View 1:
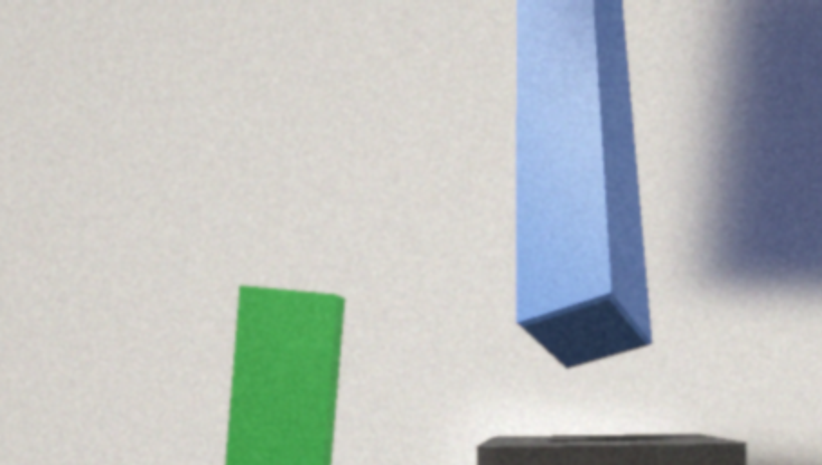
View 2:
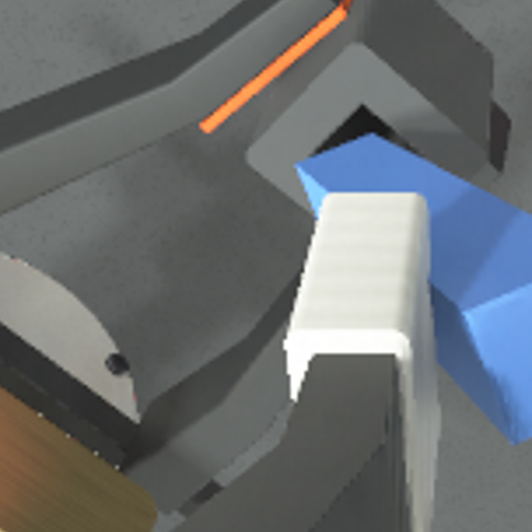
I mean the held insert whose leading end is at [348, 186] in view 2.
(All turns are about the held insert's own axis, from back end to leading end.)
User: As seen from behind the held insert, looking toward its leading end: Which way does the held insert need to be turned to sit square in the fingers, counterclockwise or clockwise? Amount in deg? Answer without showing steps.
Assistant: 19° clockwise
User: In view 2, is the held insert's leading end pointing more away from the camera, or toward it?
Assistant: away
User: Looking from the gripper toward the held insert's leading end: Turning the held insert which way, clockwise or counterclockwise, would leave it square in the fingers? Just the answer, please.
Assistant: clockwise
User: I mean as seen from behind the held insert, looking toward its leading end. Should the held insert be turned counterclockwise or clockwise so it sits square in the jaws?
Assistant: clockwise
